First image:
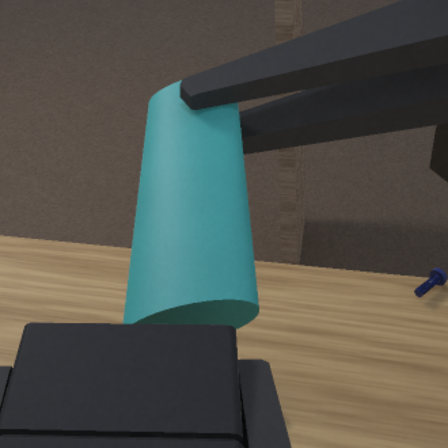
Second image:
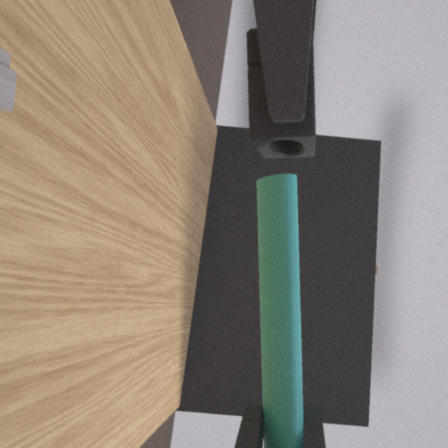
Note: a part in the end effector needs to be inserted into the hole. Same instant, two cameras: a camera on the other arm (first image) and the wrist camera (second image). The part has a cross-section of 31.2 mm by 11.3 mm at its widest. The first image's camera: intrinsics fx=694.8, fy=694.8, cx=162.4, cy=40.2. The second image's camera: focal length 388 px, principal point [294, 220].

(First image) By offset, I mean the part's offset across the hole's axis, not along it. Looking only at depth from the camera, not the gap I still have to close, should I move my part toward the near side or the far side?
Toward the near side.
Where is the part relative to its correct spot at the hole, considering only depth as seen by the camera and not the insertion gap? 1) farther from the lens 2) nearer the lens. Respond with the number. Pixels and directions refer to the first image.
1
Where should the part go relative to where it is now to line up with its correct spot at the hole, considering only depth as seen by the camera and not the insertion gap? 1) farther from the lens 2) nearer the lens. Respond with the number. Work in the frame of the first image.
2
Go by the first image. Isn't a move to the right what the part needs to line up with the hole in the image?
No
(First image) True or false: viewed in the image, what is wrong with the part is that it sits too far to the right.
True
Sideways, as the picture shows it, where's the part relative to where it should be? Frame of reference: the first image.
Too far right
